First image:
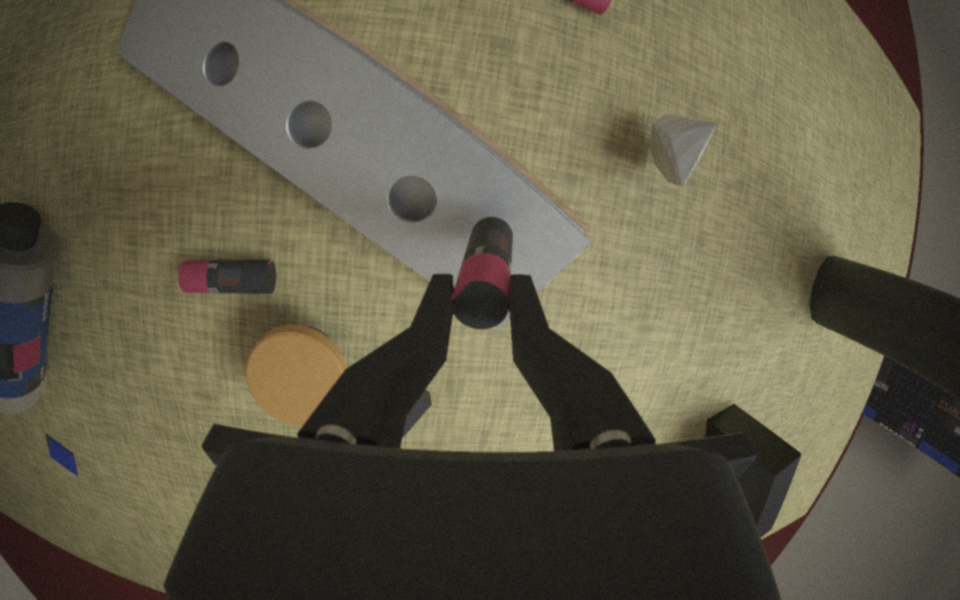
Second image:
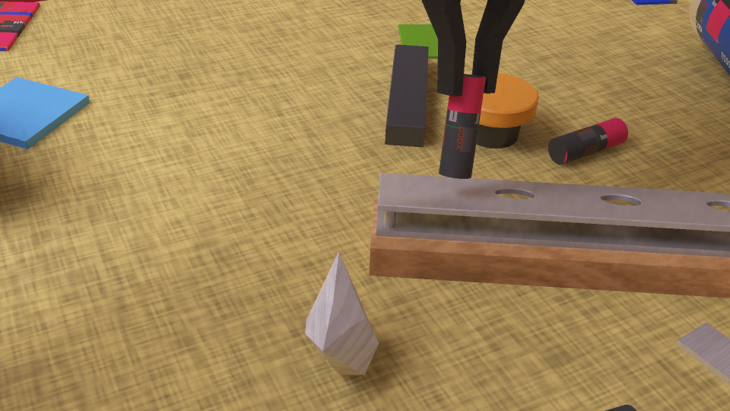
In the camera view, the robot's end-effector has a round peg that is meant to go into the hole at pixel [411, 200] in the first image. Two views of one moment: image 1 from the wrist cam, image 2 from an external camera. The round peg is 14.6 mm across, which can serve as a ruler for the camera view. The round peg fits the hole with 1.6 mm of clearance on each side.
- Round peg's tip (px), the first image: (492,236)
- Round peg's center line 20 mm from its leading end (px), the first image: (487,262)
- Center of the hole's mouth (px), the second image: (514,193)
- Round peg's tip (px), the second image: (455,175)
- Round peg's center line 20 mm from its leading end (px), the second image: (461,130)
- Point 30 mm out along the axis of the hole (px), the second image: (521,128)
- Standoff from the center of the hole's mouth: 10 mm
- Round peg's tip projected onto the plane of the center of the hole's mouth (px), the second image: (453,196)
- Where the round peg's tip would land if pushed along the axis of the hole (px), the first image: (491,226)
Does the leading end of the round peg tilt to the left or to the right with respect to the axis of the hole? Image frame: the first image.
Right
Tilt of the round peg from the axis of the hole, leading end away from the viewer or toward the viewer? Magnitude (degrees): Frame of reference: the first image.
1 deg toward
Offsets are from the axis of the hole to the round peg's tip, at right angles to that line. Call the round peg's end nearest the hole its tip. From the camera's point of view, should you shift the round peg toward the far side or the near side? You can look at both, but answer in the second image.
The far side
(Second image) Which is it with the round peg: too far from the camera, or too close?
Too close to the camera, 15 mm.
